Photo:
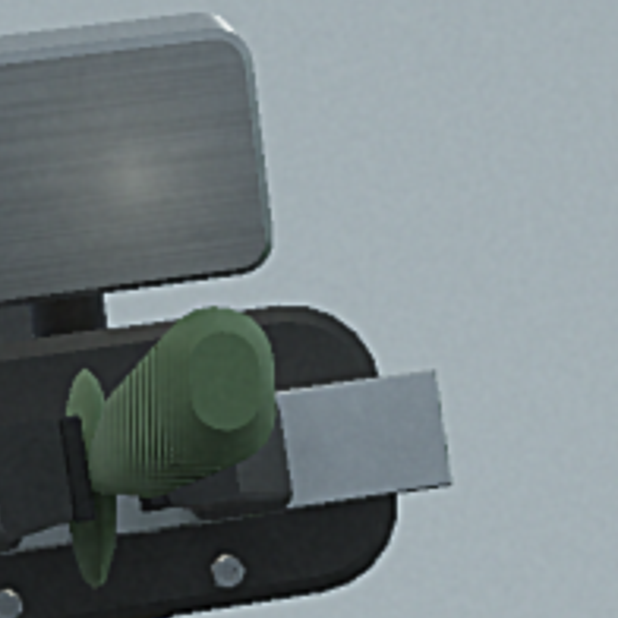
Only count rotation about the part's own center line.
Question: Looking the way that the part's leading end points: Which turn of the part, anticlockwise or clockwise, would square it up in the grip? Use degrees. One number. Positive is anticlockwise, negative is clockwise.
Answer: -6
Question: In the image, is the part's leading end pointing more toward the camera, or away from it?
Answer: toward
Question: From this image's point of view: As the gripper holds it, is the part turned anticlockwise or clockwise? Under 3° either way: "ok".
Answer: clockwise
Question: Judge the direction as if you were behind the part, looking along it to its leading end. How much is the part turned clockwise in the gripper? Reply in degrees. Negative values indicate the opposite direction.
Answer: -6
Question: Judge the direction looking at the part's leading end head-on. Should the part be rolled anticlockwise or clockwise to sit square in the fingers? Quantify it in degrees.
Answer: 6° anticlockwise
